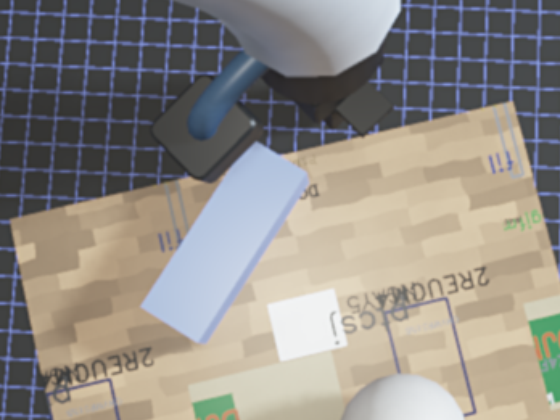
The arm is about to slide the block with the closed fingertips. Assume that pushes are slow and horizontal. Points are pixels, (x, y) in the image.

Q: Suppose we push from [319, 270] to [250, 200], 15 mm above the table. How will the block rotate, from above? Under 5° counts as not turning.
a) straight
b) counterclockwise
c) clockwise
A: b
